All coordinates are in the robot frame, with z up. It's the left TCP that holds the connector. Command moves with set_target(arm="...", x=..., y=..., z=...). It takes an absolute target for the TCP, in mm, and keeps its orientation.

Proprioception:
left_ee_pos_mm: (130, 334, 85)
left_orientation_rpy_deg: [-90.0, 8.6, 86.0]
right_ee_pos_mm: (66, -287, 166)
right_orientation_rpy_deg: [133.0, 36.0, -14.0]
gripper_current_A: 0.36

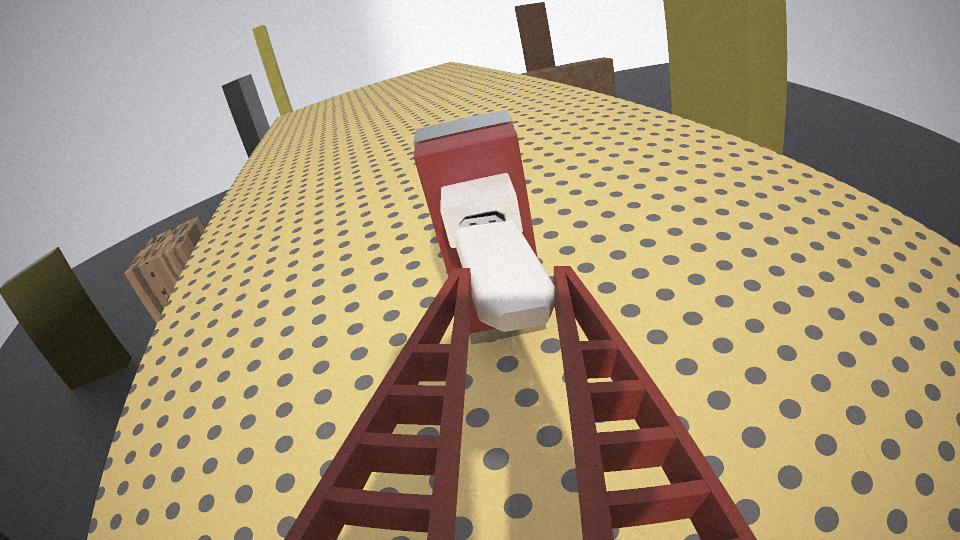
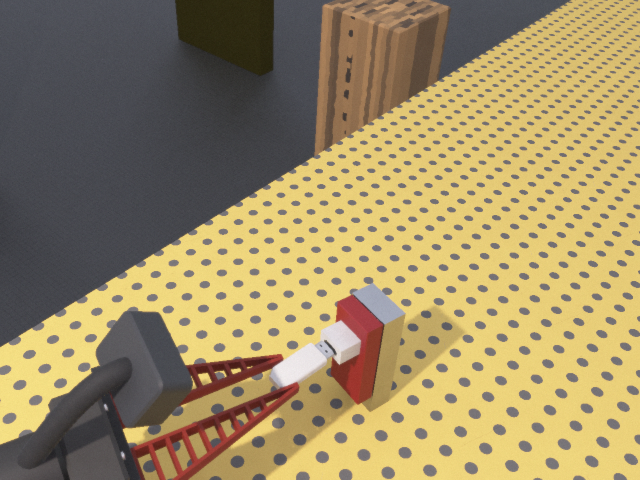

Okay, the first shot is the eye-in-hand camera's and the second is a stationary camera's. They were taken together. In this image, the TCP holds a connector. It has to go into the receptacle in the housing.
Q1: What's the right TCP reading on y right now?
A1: -287
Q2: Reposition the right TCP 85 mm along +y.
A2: set_target(arm="right", x=66, y=-202, z=166)
